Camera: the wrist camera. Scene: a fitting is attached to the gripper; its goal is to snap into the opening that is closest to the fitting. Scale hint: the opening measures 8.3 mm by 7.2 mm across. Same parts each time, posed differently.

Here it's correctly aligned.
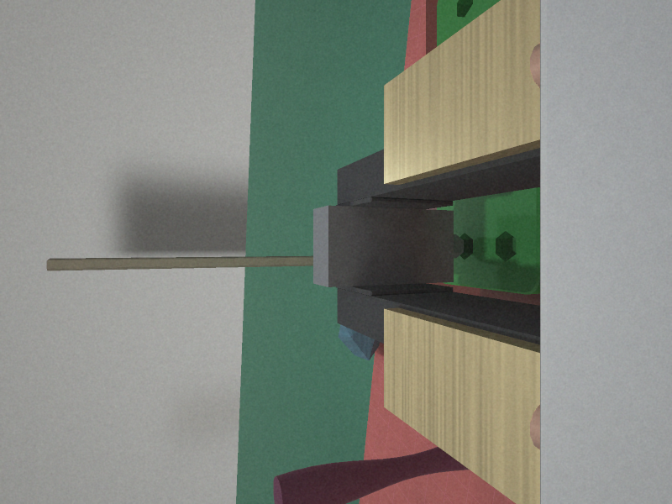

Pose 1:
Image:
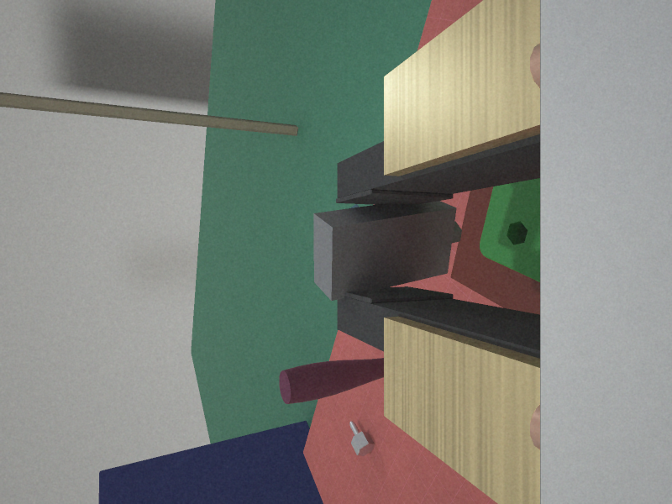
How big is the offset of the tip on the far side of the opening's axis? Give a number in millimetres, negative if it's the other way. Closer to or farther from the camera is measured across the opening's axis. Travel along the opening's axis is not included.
1.9

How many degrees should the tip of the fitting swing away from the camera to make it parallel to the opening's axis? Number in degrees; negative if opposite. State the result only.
3

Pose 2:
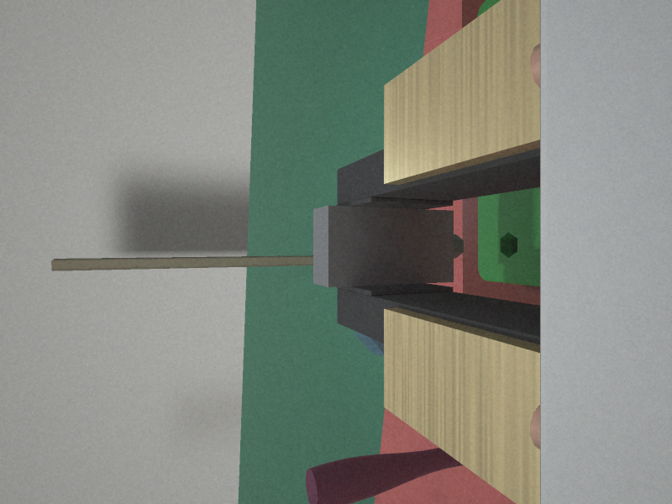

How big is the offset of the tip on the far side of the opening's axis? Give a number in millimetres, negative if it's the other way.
0.0

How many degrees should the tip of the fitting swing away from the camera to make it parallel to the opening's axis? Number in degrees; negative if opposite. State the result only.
0

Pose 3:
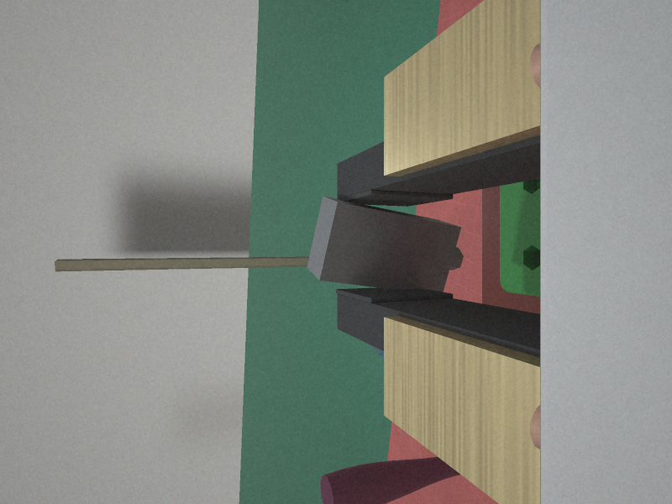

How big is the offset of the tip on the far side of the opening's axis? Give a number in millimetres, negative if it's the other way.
2.2

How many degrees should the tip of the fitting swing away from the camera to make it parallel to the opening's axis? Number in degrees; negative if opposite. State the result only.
-1
